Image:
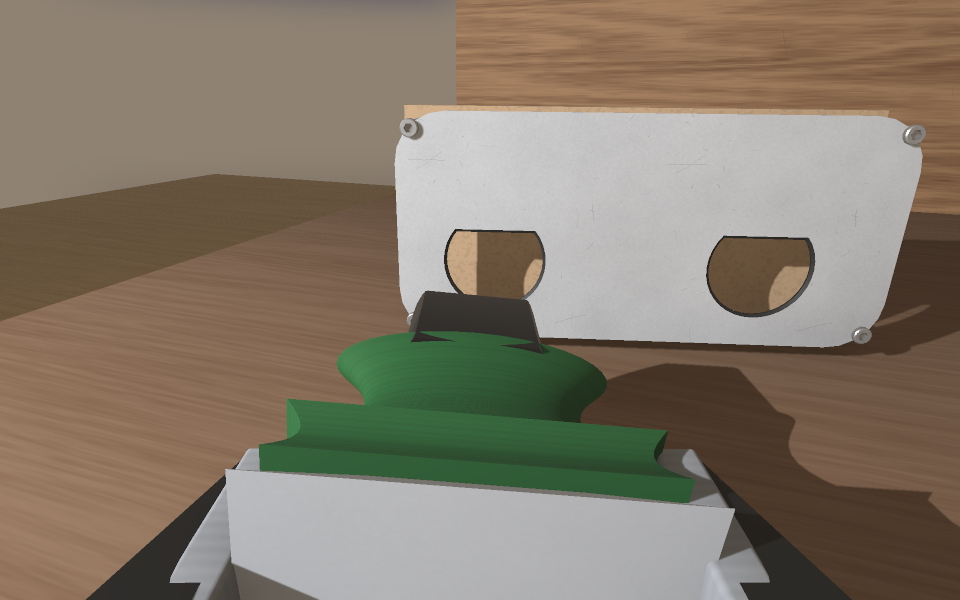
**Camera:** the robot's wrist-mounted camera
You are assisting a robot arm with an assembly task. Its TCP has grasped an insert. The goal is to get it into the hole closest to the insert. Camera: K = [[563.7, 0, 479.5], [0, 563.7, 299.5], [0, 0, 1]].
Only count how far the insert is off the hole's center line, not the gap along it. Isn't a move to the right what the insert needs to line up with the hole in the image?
Yes
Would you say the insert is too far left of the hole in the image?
Yes
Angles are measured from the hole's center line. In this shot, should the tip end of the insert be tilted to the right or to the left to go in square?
It should be tilted to the right.
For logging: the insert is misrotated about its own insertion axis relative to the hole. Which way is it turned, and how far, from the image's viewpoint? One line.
clockwise 5 degrees
